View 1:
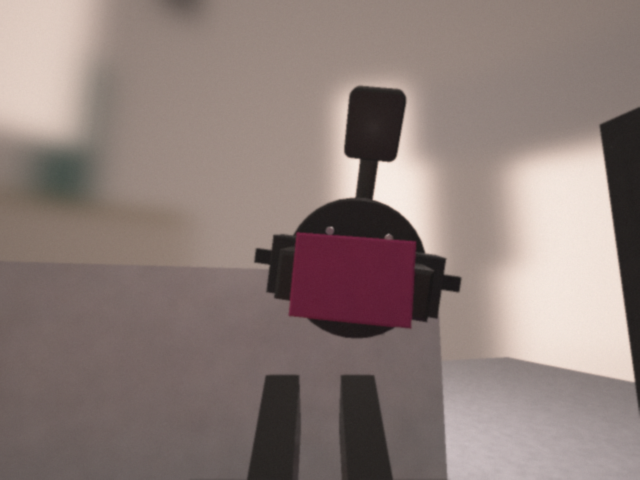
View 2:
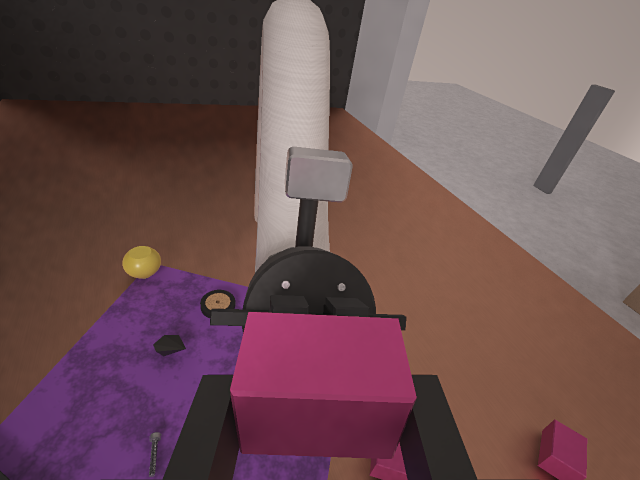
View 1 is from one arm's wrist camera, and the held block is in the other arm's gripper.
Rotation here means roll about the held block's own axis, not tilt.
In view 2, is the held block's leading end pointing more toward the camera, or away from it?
Away

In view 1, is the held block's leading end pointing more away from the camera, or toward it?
Toward

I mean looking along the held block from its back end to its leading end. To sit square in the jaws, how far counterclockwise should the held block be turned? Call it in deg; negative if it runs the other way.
3

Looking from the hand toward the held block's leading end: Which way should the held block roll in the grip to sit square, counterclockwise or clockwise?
Counterclockwise

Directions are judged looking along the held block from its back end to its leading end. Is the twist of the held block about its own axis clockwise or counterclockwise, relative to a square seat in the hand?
Clockwise

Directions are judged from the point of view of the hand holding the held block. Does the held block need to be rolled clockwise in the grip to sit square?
No
